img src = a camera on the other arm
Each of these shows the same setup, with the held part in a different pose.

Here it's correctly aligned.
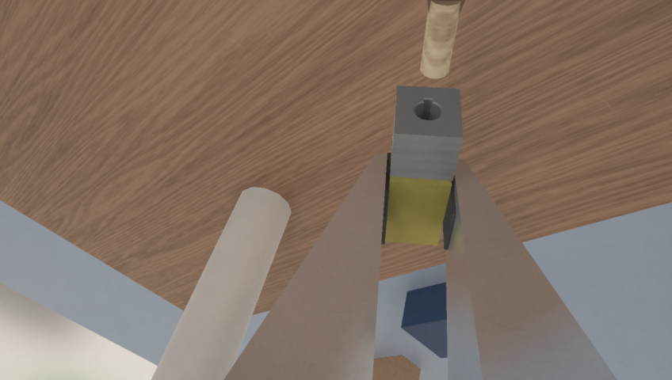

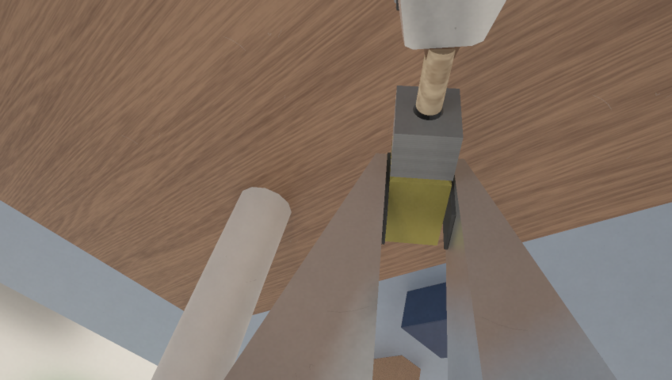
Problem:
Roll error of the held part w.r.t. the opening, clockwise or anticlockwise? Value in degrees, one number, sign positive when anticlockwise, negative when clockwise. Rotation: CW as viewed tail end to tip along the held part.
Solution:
9.0
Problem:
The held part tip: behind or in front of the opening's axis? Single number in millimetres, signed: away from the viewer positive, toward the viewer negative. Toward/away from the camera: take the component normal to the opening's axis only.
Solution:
-0.1
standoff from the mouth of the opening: 1.0 mm

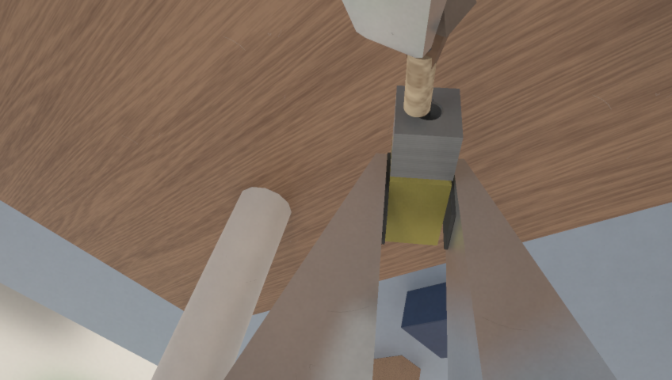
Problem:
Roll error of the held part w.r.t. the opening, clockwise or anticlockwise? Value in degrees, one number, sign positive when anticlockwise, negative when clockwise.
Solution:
-29.0
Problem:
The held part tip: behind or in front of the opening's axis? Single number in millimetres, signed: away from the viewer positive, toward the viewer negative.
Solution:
-1.8
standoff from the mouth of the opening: 1.8 mm

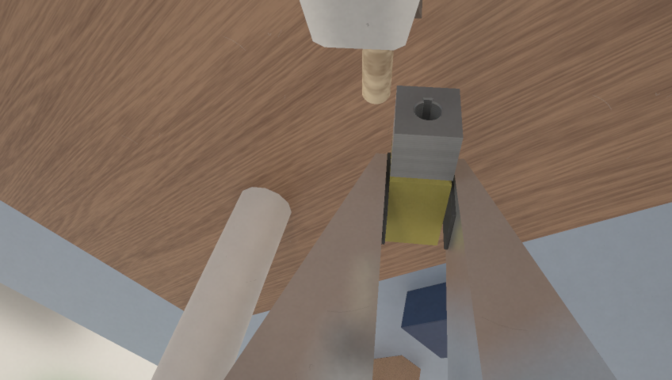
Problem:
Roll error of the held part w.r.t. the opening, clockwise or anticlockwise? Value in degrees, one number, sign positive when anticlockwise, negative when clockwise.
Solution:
0.0
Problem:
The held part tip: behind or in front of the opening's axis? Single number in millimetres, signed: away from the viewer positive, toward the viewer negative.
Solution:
-5.6
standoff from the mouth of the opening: 7.9 mm

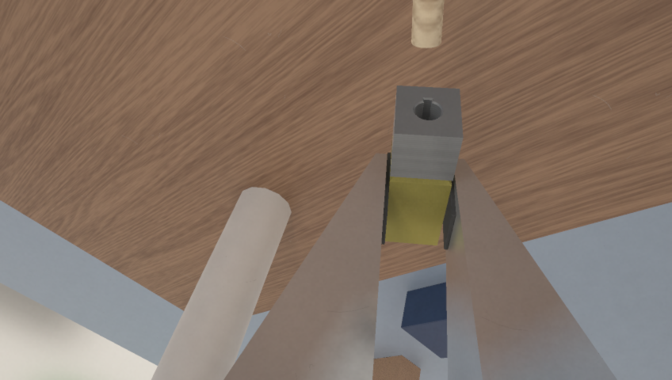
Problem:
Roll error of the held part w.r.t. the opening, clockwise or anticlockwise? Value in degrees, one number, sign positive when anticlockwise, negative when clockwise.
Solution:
0.0
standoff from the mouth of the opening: 16.0 mm

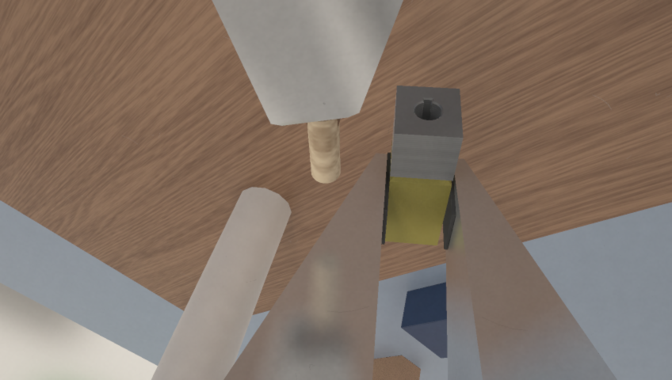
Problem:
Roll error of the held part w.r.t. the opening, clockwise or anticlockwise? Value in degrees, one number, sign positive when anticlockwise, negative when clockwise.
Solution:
0.1
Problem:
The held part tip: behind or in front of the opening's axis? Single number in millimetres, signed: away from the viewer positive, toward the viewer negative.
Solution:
-19.5
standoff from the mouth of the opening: 0.2 mm

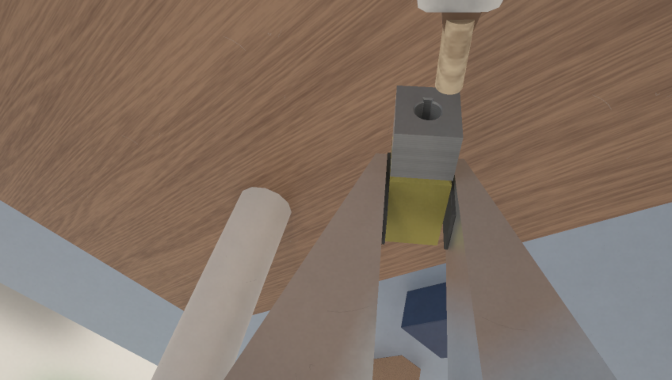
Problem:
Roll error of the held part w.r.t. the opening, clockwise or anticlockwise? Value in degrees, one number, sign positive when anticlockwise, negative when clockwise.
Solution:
4.5
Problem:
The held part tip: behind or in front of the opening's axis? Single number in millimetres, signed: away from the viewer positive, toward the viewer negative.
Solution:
0.9
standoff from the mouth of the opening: 5.9 mm

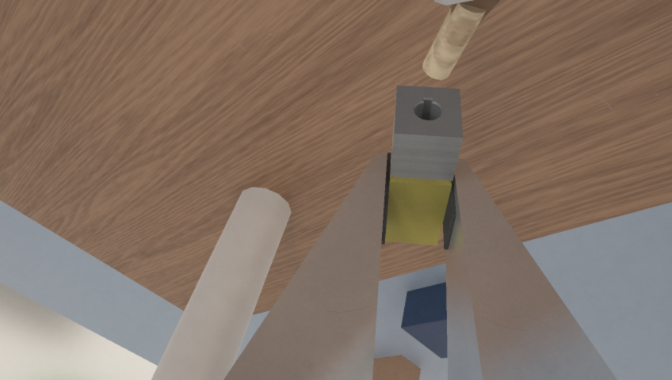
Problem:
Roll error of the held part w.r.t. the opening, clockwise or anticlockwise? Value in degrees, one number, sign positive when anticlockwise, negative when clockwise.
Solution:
2.5
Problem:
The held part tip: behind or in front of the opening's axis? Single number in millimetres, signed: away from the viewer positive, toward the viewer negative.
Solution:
-2.1
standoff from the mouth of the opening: 11.8 mm
